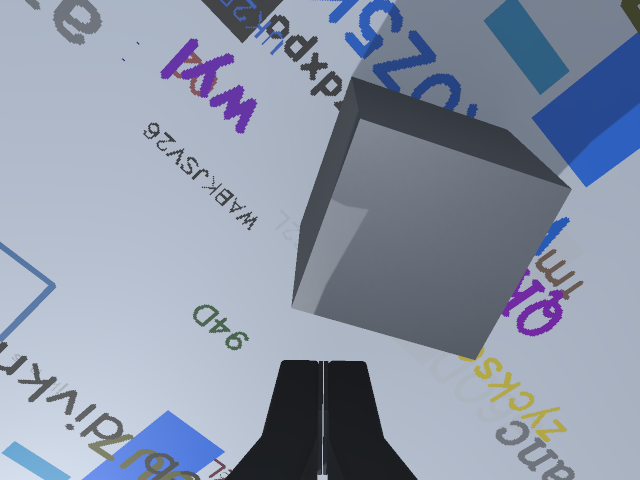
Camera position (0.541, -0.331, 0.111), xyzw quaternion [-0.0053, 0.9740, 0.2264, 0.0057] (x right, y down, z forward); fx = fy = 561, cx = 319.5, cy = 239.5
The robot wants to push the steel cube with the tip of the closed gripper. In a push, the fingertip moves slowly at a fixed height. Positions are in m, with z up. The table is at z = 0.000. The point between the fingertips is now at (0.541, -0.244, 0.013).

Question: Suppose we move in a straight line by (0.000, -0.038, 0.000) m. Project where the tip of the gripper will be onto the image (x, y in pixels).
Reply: (326, 240)

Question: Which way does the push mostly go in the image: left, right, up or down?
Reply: up

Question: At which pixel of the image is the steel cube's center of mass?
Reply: (409, 210)

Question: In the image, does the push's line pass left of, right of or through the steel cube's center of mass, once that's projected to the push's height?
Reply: Left of it

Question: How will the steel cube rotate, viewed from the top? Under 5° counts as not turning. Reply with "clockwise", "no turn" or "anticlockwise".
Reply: clockwise

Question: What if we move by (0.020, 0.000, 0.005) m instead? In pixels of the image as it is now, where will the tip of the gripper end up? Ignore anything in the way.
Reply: (232, 405)

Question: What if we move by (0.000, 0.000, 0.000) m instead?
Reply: (323, 392)
